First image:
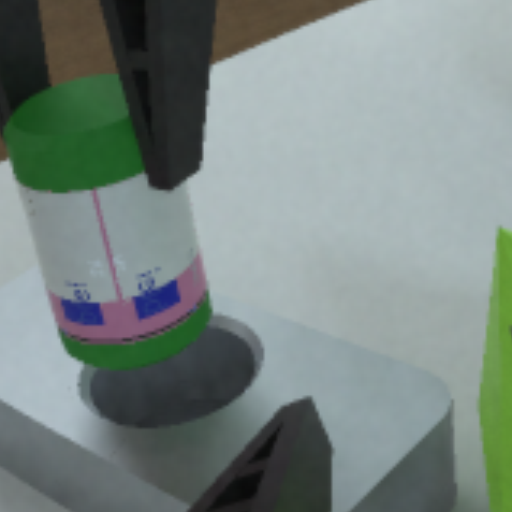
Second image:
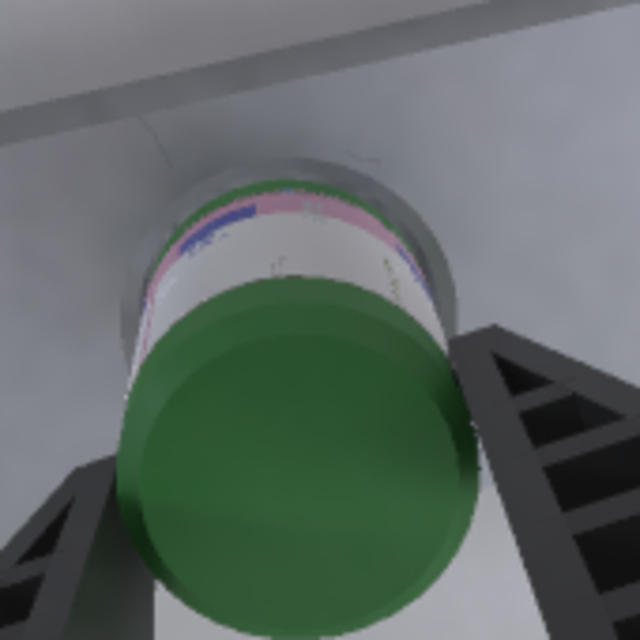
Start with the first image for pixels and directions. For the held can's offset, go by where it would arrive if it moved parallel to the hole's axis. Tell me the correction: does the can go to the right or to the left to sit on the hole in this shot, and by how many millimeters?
To the right, 4.4 millimeters
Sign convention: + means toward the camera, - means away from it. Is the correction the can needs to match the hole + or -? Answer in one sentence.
The correction is -.
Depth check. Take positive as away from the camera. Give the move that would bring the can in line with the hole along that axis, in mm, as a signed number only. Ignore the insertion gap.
+2.6
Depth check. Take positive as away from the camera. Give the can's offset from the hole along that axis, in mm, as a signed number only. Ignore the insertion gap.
-2.6
